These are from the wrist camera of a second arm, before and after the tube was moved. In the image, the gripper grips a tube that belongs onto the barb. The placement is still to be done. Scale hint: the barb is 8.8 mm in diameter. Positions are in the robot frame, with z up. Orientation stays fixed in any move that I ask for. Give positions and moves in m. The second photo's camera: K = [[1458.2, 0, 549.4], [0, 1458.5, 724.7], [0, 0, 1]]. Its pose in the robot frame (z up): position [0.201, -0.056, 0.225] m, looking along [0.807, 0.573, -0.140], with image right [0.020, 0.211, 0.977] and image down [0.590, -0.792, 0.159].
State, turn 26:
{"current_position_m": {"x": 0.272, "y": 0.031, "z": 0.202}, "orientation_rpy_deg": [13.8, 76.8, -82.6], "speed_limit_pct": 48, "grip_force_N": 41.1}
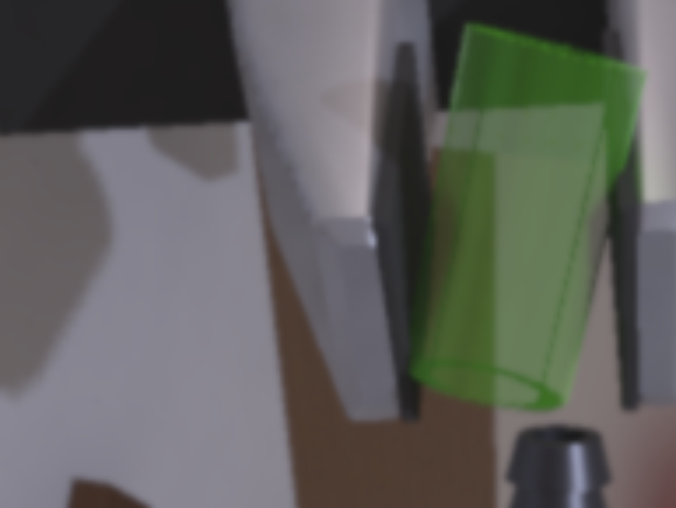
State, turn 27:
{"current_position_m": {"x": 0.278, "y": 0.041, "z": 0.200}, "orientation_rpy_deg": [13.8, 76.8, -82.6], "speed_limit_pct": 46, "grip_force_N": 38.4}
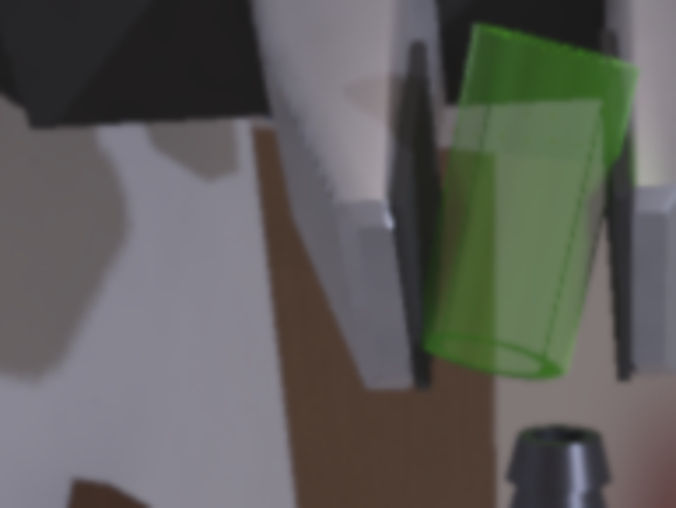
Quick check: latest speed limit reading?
46%

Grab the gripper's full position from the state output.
{"x": 0.278, "y": 0.041, "z": 0.200}
